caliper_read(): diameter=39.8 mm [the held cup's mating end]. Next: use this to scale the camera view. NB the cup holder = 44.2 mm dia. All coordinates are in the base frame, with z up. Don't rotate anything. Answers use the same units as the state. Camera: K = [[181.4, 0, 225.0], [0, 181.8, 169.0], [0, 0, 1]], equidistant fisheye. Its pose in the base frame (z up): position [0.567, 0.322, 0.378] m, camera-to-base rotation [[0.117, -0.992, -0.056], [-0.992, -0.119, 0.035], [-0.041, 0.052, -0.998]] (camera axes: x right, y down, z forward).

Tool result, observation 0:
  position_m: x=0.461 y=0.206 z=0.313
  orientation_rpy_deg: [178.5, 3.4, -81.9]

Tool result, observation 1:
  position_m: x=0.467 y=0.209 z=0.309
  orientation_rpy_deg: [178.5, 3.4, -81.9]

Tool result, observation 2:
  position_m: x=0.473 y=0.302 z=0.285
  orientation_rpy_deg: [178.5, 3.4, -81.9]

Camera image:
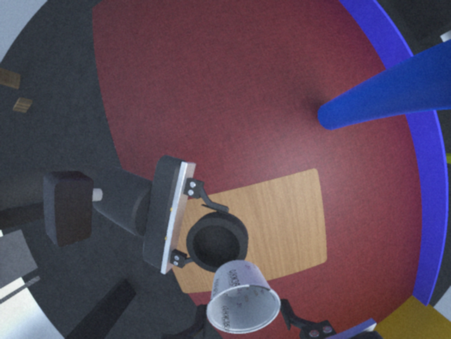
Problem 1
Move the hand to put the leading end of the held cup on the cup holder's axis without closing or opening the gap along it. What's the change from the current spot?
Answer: x=0.017 y=0.025 z=-0.003
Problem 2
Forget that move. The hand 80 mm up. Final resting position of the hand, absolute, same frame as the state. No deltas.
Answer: x=0.473 y=0.302 z=0.365
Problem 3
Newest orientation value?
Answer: [178.5, 3.4, -81.9]
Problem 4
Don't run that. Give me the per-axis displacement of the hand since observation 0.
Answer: x=0.012 y=0.096 z=-0.028
